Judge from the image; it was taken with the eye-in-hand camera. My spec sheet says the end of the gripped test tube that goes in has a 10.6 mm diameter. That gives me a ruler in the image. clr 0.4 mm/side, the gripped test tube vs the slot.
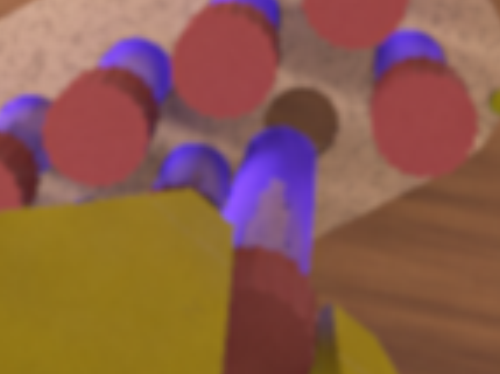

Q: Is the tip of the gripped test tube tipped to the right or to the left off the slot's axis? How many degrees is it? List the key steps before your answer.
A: Tip at [279, 162]
50 mm back along its center line: [259, 271]
If it were straight, that would be at [264, 269]
The difference has a component of 5.1 px to the left
At about 9.2 px/mm, that's 5.1 / 9.2 = 0.6 mm
Its tail end leans asin(0.6 / 50) = 1° that way, so its tip points to the right
=> Right, 1°

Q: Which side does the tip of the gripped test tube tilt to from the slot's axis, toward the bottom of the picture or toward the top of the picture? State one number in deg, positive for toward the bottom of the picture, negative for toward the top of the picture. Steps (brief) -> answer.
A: Tip at [279, 162]
50 mm back along its center line: [259, 271]
If it were straight, that would be at [264, 269]
The difference has a component of 2.4 px toward the bottom of the picture
At about 8.85 px/mm, that's 2.4 / 8.85 = 0.3 mm
Its tail end leans asin(0.3 / 50) = 0° that way
=> 0
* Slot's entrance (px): [301, 123]
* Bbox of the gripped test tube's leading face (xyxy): [245, 129, 314, 195]
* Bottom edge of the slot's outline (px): [301, 160]
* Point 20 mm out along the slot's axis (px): [298, 153]
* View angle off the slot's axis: 12°
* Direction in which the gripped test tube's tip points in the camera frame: [0.03, -0.19, 0.98]
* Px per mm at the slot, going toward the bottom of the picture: 6.5
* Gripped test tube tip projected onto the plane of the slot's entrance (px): [283, 136]
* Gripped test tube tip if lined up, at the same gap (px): [299, 148]
